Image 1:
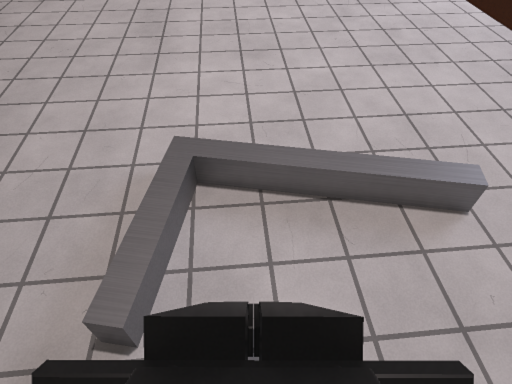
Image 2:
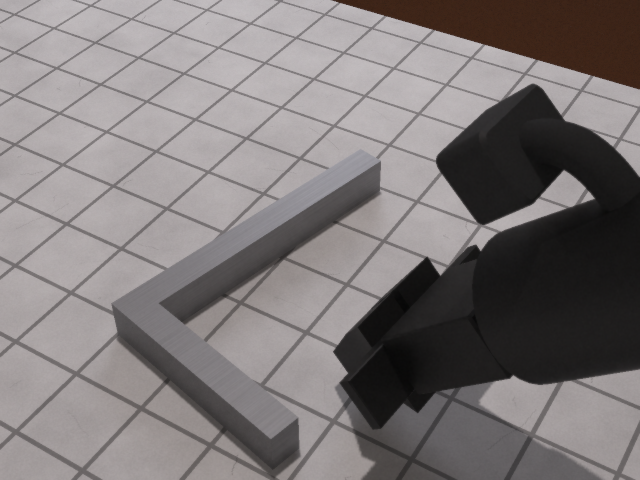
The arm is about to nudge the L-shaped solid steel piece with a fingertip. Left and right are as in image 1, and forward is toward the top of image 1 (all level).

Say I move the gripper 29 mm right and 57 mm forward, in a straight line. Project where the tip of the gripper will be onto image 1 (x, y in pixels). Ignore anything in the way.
[314, 200]

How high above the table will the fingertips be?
15 mm

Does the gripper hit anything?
No.
